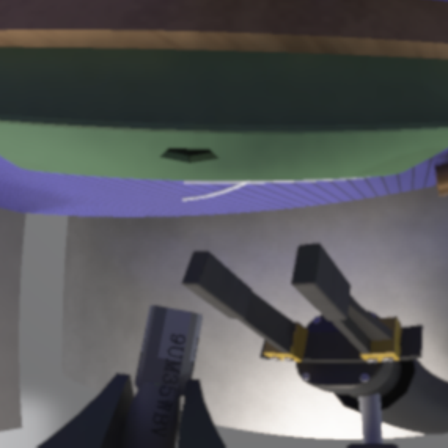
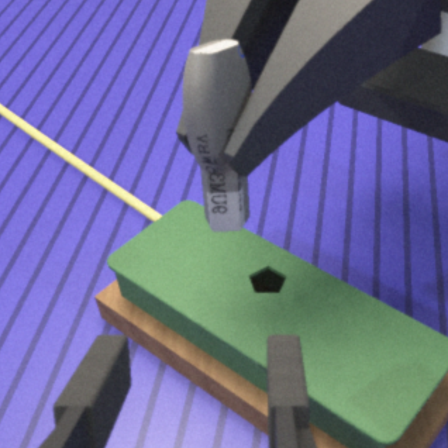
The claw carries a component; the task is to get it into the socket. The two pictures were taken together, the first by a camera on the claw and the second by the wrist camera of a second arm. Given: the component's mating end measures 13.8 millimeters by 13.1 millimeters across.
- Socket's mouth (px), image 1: (189, 155)
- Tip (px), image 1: (175, 309)
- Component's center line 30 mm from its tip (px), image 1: (155, 418)
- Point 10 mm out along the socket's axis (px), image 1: (188, 198)
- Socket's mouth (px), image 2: (267, 280)
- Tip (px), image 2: (227, 222)
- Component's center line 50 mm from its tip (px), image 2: (214, 51)
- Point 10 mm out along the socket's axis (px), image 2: (267, 260)
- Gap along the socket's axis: 37.0 mm
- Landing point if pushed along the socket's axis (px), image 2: (233, 301)
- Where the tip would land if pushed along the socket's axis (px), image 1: (178, 169)
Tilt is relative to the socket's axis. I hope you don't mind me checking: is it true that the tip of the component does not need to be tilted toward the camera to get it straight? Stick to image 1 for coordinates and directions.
No
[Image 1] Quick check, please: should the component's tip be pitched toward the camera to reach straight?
Yes
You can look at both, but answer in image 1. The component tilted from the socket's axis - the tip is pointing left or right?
Right
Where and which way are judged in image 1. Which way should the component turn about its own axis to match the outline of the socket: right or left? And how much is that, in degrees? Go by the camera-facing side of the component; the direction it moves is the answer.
Right, 3 degrees
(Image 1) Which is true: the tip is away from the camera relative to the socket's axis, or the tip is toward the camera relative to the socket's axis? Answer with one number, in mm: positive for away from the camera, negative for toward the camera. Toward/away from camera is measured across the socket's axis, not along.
+15.2
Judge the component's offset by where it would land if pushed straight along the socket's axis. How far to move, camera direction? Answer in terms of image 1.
15.2 mm toward the camera.
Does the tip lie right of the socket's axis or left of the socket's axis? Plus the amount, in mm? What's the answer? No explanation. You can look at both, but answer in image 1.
Left, 2.5 mm
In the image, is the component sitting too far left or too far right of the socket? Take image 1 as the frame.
Left
